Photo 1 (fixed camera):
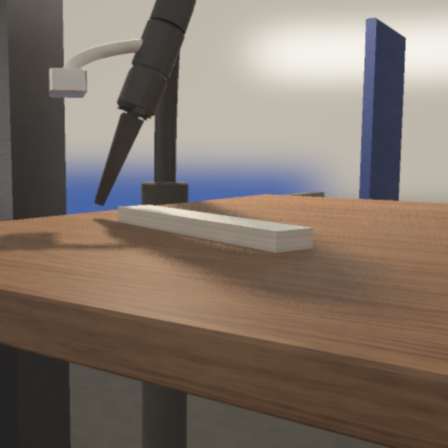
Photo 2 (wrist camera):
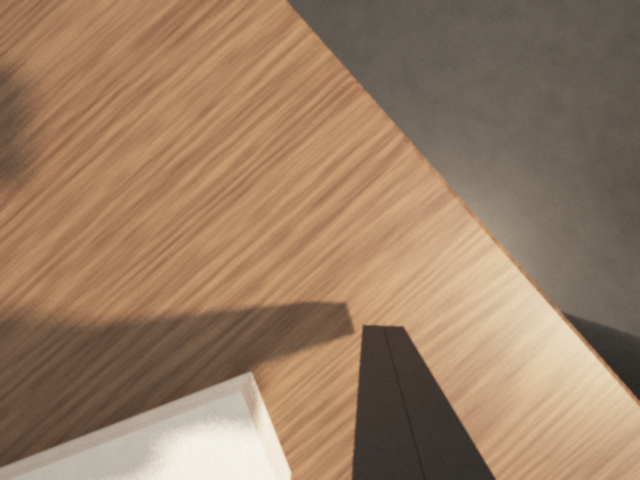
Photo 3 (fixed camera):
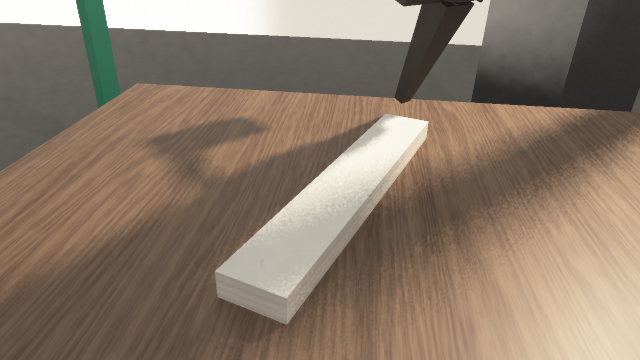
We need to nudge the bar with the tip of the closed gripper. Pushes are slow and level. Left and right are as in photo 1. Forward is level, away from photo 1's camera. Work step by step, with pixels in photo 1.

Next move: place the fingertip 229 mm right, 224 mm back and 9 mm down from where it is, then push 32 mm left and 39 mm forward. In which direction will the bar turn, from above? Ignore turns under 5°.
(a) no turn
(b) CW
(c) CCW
Center of mass: (200, 224)
Path: (341, 244) to (293, 237)
Looking along the push, its line passes 20 mm right of the center of mass.
The fingertip meets that side 44° from head-on, so it slides along it, and the force ends up near the center of mass.
Answer: a
